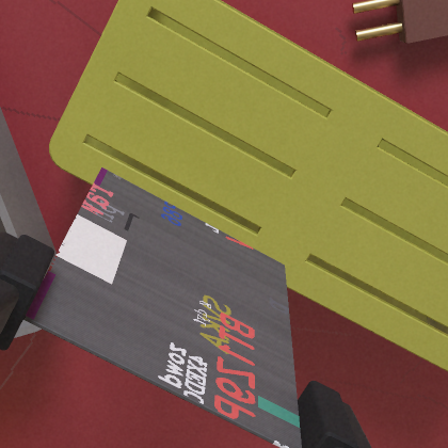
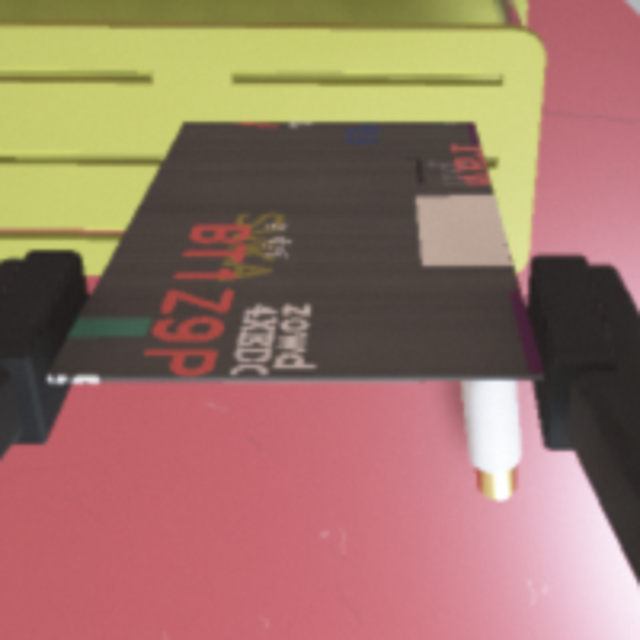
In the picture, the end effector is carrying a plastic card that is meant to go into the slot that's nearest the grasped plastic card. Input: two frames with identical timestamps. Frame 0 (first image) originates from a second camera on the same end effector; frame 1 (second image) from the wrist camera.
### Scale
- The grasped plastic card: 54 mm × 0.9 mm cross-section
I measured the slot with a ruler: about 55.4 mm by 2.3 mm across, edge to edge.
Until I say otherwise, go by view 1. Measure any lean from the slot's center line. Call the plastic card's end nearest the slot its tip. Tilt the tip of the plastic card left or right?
Left
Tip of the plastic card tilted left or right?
Right
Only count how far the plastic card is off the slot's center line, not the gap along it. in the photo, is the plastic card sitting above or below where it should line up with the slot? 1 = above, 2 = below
2
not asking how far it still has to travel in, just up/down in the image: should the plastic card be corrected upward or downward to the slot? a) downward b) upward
b
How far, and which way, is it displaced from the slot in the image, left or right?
5.4 mm right
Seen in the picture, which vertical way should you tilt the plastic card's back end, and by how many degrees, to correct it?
Up, 4°
